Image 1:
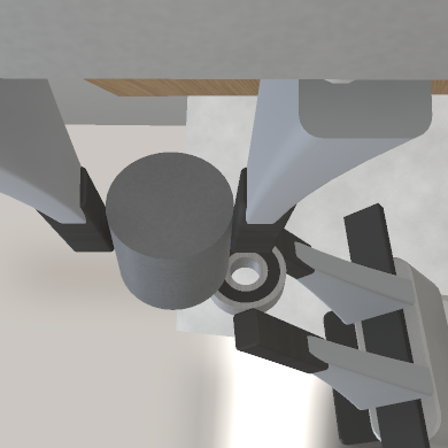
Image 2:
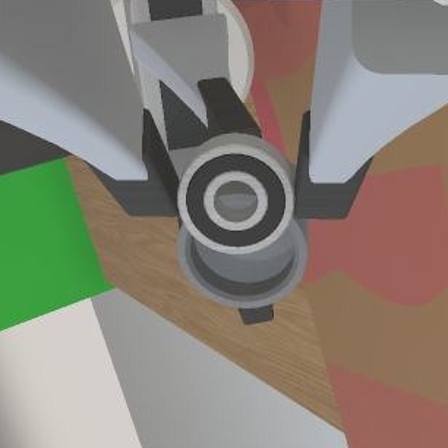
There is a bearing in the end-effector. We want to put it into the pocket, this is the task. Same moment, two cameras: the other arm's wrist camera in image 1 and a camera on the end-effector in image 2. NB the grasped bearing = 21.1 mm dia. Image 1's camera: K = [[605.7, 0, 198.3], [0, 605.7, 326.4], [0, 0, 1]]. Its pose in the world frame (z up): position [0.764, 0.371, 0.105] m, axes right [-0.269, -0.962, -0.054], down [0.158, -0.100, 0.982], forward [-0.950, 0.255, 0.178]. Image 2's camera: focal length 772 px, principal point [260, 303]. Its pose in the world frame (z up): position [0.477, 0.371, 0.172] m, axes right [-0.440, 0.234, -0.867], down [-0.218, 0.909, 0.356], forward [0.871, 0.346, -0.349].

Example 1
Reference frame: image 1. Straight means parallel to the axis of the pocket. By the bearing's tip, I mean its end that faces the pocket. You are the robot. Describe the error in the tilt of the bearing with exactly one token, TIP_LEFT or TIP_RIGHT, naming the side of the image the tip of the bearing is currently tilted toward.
TIP_LEFT
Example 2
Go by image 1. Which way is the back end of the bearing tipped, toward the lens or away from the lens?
Away from the lens
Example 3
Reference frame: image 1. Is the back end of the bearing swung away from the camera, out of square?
Yes
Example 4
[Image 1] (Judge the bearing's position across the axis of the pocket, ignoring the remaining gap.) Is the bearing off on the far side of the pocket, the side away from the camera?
Yes
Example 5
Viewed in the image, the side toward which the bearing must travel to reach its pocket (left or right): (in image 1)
Left
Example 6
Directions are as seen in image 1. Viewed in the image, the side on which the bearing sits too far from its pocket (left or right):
Right
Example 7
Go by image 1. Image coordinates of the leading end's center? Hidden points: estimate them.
[245, 270]
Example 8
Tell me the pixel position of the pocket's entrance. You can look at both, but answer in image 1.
[174, 260]
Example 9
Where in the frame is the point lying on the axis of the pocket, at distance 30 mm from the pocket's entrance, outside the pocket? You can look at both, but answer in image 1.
[177, 311]
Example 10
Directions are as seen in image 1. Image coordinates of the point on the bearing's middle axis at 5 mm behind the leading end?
[245, 278]
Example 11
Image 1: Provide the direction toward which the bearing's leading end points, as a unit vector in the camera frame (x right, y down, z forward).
[-0.06, -0.34, -0.94]
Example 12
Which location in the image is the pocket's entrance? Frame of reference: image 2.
[241, 253]
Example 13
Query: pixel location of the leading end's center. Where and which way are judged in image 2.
[237, 188]
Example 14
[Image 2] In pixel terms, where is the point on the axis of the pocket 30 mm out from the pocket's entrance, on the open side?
[223, 339]
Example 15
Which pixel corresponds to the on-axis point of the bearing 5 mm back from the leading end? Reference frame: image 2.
[236, 198]
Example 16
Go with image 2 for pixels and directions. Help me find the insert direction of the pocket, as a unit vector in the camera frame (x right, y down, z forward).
[0.09, -0.55, 0.83]
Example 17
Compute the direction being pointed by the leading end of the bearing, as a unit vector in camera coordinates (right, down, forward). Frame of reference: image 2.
[0.02, -0.50, 0.87]
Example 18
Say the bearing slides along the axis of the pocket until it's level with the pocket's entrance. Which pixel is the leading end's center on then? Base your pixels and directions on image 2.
[241, 171]
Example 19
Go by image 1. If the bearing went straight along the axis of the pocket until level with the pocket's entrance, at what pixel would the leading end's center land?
[247, 255]
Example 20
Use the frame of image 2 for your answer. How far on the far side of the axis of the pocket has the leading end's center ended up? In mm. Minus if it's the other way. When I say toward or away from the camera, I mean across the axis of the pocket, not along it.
-18.0
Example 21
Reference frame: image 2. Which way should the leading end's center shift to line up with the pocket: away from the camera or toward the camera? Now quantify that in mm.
Away, 18.0 mm
